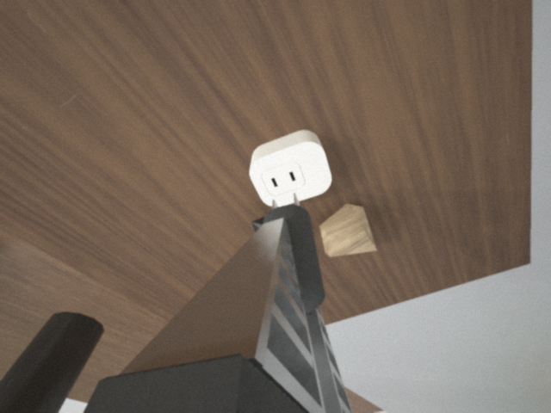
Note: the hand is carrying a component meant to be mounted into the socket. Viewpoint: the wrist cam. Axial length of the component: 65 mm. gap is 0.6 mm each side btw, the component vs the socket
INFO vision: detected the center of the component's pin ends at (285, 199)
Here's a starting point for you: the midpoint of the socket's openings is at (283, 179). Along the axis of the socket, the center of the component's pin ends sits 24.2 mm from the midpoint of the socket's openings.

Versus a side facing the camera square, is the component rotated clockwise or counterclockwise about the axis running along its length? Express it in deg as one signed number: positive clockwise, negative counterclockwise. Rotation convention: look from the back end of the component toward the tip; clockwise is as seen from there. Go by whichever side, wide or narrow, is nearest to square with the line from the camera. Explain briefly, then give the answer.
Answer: Across its tip, its midline runs from (274, 203) to (297, 196)
Square to the camera, that would run from (273, 200) to (297, 199)
So it's rolled about 17° counterclockwise
So: -17

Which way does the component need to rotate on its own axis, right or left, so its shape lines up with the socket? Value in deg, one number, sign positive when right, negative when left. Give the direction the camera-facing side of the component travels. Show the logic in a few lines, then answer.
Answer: Across its tip, its midline runs from (274, 203) to (297, 196)
Matched to the socket, that would run from (274, 203) to (297, 196)
So it's rolled about 0°
So: 0

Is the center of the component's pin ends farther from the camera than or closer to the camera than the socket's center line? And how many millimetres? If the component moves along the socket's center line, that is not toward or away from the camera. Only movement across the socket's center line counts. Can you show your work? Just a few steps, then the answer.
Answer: Tip at (285, 199), socket at (283, 179)
Gap along the axis ≈ 24.2 mm
Pushed straight in, it lands at (284, 179)
Its miss has a component of 0.3 px closer to the camera
Scale that way ≈ 1.31 px/mm
Offset = 0.3 / 1.31 = 0.2 mm
So: closer, 0.2 mm

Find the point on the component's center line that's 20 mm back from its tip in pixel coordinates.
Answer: (286, 221)

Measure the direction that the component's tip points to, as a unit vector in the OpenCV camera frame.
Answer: [0.00, -0.59, 0.81]

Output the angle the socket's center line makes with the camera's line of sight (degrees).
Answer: 30°
